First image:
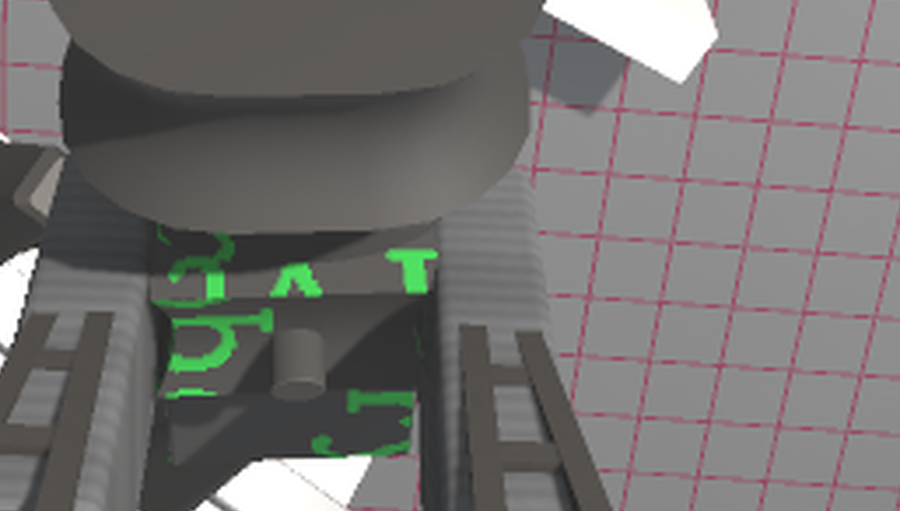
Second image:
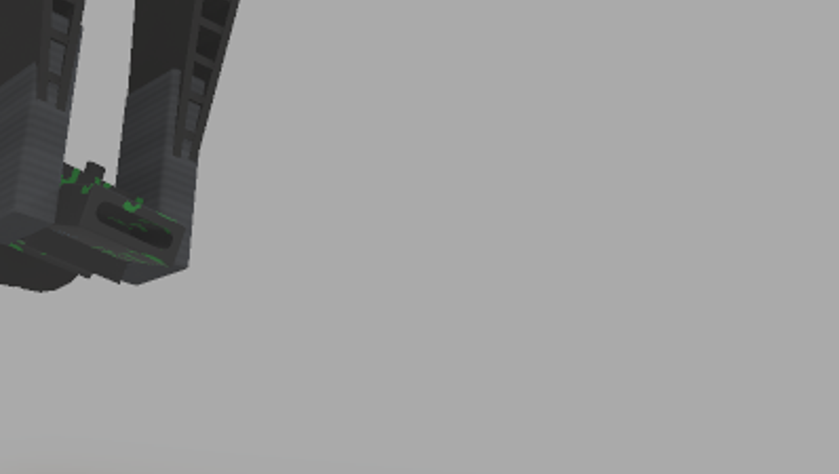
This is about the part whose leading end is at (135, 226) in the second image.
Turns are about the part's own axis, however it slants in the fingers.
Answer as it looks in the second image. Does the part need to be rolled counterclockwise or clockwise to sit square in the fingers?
counterclockwise
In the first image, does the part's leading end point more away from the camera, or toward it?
away
